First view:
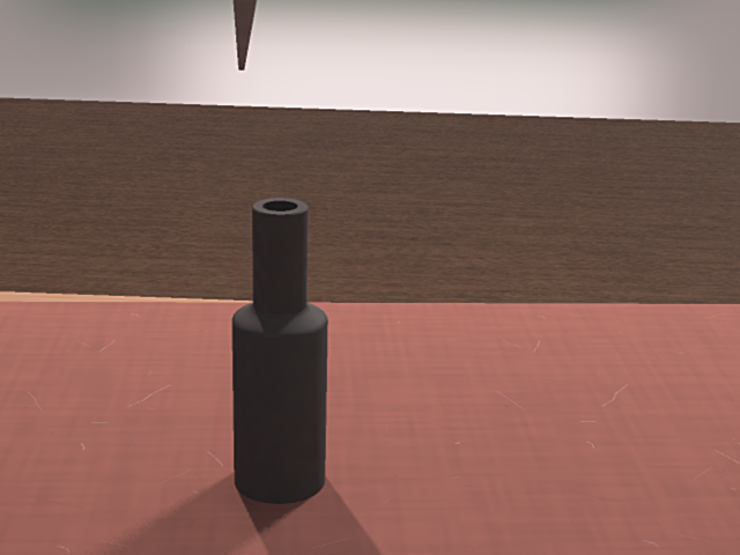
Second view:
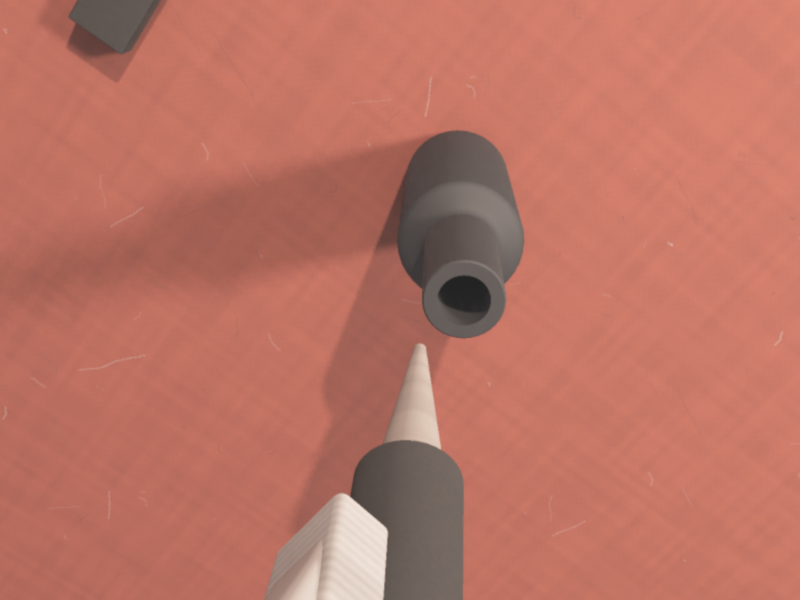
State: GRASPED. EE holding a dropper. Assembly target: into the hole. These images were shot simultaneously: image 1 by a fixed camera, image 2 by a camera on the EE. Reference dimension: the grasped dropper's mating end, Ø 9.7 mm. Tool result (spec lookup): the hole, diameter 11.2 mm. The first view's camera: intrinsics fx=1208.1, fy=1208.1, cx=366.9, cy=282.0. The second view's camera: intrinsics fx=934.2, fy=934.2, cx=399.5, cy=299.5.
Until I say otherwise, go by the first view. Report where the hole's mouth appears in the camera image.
(280, 205)
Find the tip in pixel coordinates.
(241, 69)
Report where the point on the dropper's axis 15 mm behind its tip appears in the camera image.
(243, 20)
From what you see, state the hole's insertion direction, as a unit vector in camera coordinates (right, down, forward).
[-0.03, 0.93, 0.36]
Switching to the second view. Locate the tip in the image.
(419, 348)
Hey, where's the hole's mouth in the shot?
(464, 300)
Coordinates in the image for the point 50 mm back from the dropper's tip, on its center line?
(400, 581)
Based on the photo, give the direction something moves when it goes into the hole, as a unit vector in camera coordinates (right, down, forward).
[0.04, -0.37, 0.93]
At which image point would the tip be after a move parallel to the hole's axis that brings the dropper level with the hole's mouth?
(424, 261)
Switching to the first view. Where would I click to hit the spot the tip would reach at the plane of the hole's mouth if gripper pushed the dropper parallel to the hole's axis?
(242, 204)
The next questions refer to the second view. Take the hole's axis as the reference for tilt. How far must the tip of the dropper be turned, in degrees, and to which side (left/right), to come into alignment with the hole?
2 degrees, left
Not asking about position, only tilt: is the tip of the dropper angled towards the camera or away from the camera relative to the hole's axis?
towards
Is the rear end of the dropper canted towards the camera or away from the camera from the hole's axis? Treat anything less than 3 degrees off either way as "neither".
away
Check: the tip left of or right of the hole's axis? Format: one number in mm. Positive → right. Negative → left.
-8
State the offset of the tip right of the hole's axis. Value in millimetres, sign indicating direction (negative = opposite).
-8
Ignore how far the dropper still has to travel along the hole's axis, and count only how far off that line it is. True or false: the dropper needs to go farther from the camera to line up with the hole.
True
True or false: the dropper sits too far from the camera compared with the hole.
False
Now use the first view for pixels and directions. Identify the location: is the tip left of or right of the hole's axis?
left
